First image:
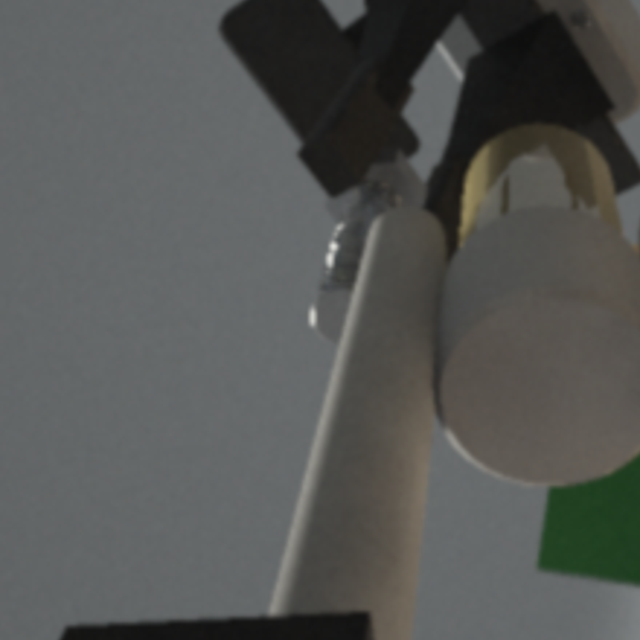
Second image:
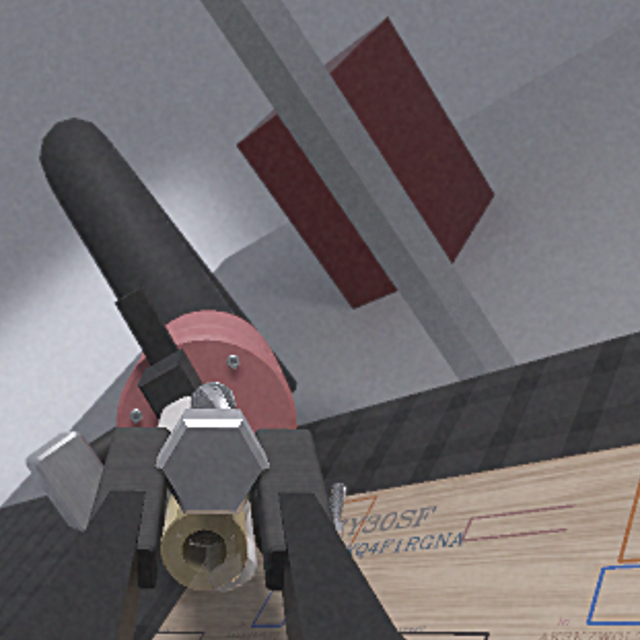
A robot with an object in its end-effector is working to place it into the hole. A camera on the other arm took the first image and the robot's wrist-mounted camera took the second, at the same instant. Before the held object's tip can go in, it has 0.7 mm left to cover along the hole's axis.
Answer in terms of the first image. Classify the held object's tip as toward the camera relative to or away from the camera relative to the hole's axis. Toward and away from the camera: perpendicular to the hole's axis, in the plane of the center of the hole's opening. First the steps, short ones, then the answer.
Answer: The first image: tip at (343, 318), hole at (538, 193)
The second image: tip at (212, 403), hole at (204, 551)
Let g be the gap along the axis, d the offset away from the first image's camera, and s the offset to the right in the first image
s ≈ -25.1 mm
In the first image it looks -16.3 mm out along the axis: 0.39 g - 0.9 d - 0.2 s = -16.3
In the second image it looks 0.8 mm across the axis (right is positive): 0.74 d + 0.67 s = 0.8
Solving: g = 0.3 mm, d = 23.8 mm
=> away
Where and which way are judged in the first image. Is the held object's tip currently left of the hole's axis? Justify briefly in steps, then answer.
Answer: Tip at (343, 318), hole at (538, 193)
Gap along the axis ≈ 0.7 mm
Pushed straight in, it lands at (342, 320)
Its miss has a component of 178.1 px left
Scale that way ≈ 7.1 px/mm
Offset = 178.1 / 7.1 = 25.1 mm
=> yes
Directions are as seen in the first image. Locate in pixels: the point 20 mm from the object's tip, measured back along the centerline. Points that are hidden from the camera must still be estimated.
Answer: (360, 257)
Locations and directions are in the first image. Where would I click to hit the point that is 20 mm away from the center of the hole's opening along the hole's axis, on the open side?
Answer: (535, 142)
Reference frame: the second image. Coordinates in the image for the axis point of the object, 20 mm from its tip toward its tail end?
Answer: (212, 425)
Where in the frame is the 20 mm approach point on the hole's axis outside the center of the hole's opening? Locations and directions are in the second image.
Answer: (203, 589)
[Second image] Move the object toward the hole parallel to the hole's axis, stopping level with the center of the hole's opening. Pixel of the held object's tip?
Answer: (212, 403)
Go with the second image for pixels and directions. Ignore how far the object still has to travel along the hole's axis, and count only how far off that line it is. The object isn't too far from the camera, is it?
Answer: No, it isn't.
